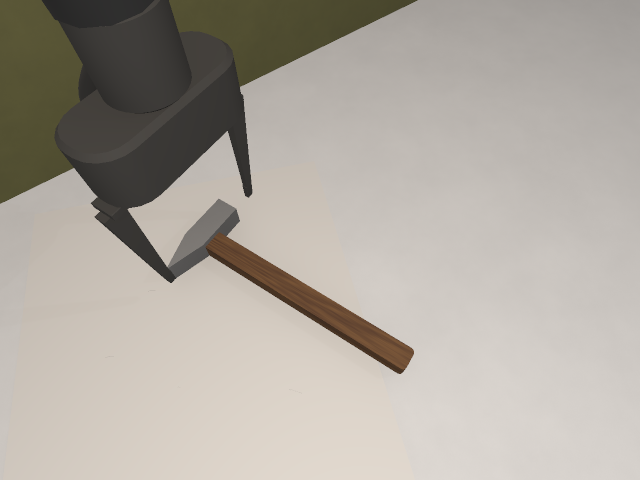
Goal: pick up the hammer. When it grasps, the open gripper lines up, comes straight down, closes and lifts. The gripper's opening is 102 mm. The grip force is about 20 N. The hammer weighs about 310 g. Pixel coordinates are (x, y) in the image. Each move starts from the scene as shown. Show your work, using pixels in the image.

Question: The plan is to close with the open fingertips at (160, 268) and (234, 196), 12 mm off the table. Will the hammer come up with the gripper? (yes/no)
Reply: Way in: clear.
The fingers overlap it by 10 mm from their tips.
They meet a corner or a slope.
That's too steep for friction to hold.
Answer: no

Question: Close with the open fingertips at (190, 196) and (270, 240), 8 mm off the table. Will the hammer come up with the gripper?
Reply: Way in: clear.
The fingers overlap it by 15 mm from their tips.
Width at the pads: 22 mm
Once gripped, the pads press on it head-on.
Weight: about 310 g
Center of mass: (219, 242), 34 mm horizontally from the middle of where it's gripped
The pads can hold that.
Answer: Yes.

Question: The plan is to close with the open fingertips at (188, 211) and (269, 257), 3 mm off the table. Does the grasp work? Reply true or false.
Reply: Way in: clear.
The fingers overlap it by 19 mm from their tips.
Width at the pads: 22 mm
Once gripped, the pads press on it about 5° from head-on.
Weight: about 310 g
Center of mass: (219, 242), 22 mm horizontally from the middle of where it's gripped
The pads can hold that.
Answer: true

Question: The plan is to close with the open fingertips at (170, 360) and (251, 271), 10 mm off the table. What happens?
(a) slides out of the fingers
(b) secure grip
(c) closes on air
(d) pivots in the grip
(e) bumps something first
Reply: Way in: a finger hits the hammer at (252, 269).
Answer: e

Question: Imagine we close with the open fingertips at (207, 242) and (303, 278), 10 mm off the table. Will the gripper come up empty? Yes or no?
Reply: Way in: a finger hits the hammer at (203, 237).
Answer: Yes
